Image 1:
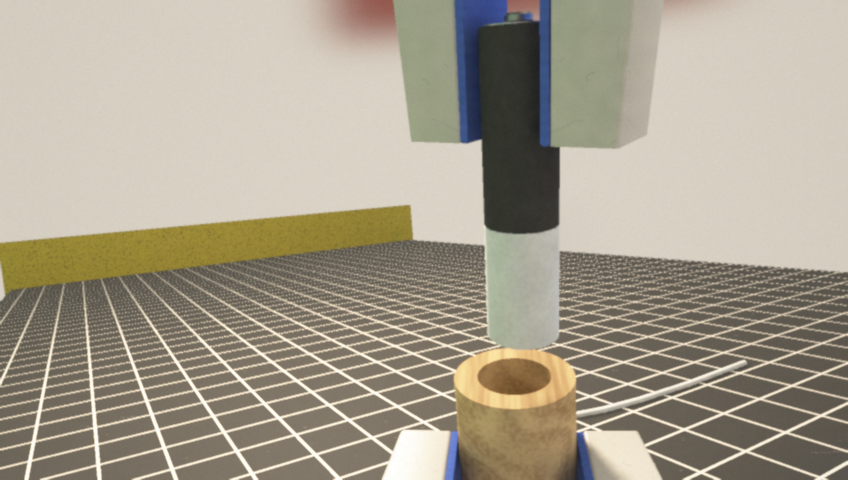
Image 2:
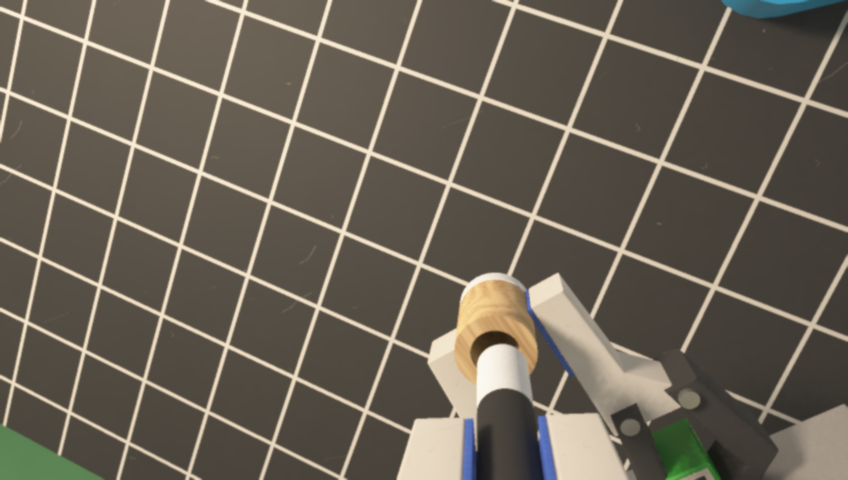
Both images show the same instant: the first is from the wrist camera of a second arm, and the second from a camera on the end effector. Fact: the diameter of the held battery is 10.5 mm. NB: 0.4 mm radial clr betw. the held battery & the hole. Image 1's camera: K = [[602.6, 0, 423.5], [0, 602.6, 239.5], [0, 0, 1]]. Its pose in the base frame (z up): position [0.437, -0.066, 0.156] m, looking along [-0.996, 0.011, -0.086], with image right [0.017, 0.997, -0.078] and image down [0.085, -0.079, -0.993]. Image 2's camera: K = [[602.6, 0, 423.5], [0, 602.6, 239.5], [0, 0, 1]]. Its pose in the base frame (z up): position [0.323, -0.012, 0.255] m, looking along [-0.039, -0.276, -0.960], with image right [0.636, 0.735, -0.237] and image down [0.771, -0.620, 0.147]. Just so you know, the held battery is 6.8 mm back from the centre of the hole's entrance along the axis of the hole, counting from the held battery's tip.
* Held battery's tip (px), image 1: [523, 335]
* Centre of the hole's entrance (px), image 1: [513, 375]
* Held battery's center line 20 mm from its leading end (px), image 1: [521, 205]
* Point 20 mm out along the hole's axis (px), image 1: [508, 251]
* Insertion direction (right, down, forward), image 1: [0.08, 0.96, 0.28]
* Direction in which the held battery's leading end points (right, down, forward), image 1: [0.06, 0.95, 0.29]
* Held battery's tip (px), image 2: [502, 366]
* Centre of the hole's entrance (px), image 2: [495, 353]
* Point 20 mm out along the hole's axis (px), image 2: [495, 403]
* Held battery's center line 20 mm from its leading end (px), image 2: [506, 421]
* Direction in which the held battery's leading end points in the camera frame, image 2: [0.09, -0.30, 0.95]
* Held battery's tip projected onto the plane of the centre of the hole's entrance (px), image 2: [502, 350]
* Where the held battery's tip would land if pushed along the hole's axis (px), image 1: [524, 375]
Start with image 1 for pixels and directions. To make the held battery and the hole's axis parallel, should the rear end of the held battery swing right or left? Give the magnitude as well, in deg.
Left, 1°
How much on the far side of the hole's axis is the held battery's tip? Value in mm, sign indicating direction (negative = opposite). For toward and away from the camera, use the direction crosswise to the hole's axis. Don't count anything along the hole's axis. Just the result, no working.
0
